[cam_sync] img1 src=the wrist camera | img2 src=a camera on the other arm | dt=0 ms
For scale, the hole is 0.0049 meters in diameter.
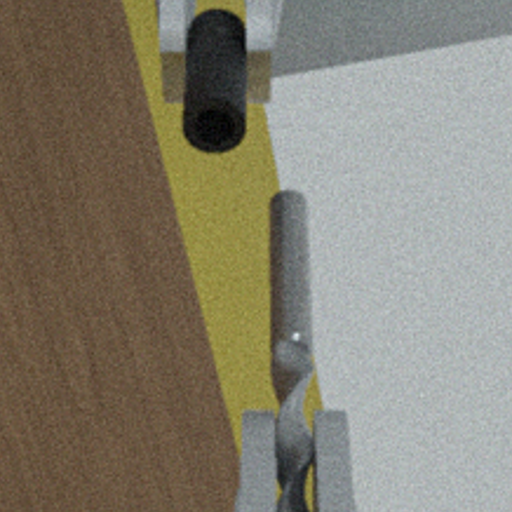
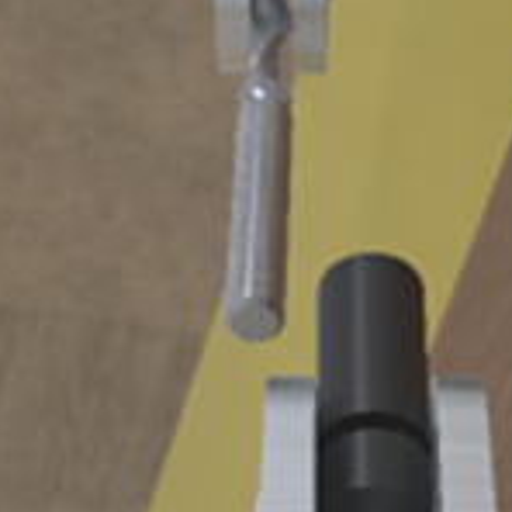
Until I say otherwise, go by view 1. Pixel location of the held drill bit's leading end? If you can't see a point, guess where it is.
[288, 202]
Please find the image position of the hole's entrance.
[214, 126]
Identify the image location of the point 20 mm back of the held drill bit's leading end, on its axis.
[291, 312]
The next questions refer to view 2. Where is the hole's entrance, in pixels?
[371, 292]
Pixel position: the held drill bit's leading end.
[254, 323]
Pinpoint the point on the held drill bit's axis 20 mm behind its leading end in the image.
[263, 162]
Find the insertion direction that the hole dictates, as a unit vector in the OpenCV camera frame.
[0.00, 0.61, -0.79]
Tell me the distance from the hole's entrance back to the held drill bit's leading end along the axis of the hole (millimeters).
4.9
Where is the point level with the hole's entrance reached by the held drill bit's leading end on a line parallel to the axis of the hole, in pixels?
[252, 369]
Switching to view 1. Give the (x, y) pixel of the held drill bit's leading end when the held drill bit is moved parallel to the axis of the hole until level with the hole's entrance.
[287, 179]
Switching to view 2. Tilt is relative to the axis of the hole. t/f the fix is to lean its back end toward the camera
true
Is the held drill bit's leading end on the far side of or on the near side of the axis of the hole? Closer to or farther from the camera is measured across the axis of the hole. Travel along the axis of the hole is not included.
Far side
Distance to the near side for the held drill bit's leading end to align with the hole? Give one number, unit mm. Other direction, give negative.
7.7
